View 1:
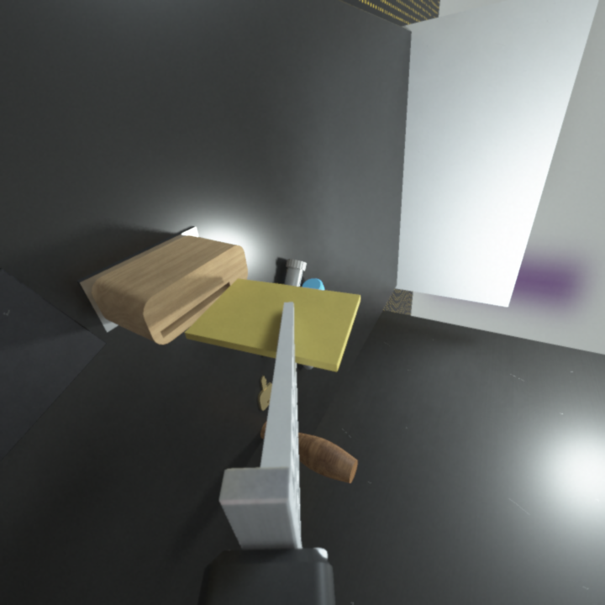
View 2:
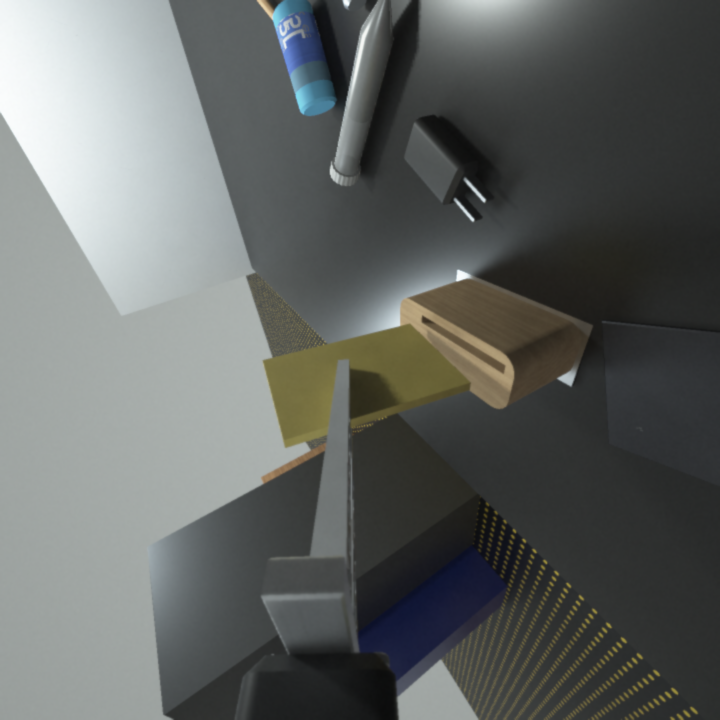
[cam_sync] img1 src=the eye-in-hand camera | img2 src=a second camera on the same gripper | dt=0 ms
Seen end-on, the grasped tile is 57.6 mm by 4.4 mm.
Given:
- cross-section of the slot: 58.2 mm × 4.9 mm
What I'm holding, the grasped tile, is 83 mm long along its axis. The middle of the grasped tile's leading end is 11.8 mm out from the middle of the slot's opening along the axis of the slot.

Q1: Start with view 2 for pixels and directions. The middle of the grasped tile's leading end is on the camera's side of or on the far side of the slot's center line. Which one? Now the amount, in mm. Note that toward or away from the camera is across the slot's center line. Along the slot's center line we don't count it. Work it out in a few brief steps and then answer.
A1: View 2: leading end at (436, 352), slot at (458, 341)
View 1: leading end at (214, 305), slot at (199, 307)
Let g be the gap along the axis, d the offset away from view 2's camera, and s the offset downward in view 2
s ≈ 1.1 mm
In view 2 it looks 11.8 mm out along the axis: 0.79 g + 0.62 d = 11.8
In view 1 it looks -4.2 mm across the axis (down is positive): -1.0 d + 0.01 s = -4.2
Solving: g = 11.6 mm, d = 4.2 mm
So: Far side, 4.2 mm

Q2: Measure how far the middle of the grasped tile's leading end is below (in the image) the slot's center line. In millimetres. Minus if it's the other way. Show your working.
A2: Leading end at (436, 352), slot at (458, 341)
Gap along the axis ≈ 11.8 mm
Pushed straight in, it lands at (454, 345)
Its miss has a component of 2.1 px down in the image
Scale that way ≈ 1.97 px/mm
Offset = 2.1 / 1.97 = 1.1 mm
So: +1.1

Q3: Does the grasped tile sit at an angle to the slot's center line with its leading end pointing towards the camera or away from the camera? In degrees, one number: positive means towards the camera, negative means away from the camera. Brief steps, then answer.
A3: Leading end at (436, 352)
50 mm back along its center line: (342, 378)
If it were straight, that would be at (350, 389)
The difference has a component of 4.9 px away from the camera
At about 0.73 px/mm, that's 4.9 / 0.73 = 6.7 mm
Its back end leans asin(6.7 / 50) = 8° that way, so its leading end points towards the camera
So: +8

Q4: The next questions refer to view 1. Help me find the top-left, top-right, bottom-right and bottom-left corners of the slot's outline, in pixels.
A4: (160, 331), (229, 281), (230, 287), (163, 338)

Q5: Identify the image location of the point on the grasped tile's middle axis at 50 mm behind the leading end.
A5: (291, 318)

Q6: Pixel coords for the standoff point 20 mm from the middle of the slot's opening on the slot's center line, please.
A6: (223, 315)

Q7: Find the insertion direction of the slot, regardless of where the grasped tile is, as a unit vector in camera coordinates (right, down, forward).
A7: [-0.87, -0.24, 0.44]

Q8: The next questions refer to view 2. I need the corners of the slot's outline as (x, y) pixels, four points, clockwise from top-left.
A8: (421, 314), (505, 365), (503, 374), (421, 322)

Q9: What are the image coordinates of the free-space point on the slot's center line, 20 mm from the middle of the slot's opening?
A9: (427, 354)

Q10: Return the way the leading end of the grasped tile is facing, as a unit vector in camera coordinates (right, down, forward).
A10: [0.94, -0.25, 0.25]

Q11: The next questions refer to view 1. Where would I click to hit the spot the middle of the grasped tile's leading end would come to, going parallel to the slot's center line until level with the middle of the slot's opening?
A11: (200, 300)

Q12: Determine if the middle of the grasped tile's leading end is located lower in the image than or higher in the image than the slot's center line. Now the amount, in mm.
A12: Higher, 4.2 mm

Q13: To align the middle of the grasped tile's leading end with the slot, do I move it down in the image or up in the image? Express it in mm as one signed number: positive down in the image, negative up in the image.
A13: +4.2
